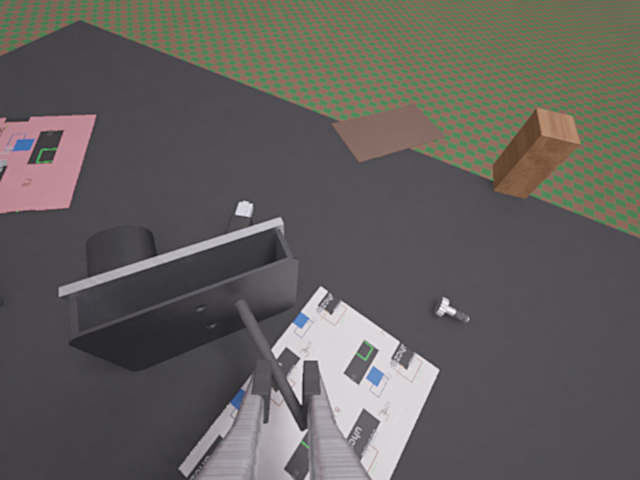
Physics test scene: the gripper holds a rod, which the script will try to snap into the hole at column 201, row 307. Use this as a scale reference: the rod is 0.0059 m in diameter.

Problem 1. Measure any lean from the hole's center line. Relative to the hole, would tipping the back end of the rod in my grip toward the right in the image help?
No
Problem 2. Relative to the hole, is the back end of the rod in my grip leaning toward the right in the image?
Yes
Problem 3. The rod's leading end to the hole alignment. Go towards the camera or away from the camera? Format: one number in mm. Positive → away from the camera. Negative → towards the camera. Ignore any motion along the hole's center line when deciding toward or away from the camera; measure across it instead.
-1.2
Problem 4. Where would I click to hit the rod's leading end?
(239, 301)
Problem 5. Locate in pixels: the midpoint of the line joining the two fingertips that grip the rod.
(287, 374)
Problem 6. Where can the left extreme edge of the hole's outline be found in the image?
(194, 310)
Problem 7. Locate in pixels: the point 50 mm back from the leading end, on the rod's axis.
(283, 385)
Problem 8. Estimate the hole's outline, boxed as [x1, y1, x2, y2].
[193, 304, 208, 311]
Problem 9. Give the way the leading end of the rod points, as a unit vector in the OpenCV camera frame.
[-0.54, -0.73, 0.42]
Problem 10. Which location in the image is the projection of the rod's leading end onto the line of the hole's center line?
(202, 313)
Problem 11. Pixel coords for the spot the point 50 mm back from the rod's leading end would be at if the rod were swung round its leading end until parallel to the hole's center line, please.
(271, 392)
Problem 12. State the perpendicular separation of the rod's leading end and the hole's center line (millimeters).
19.6 mm
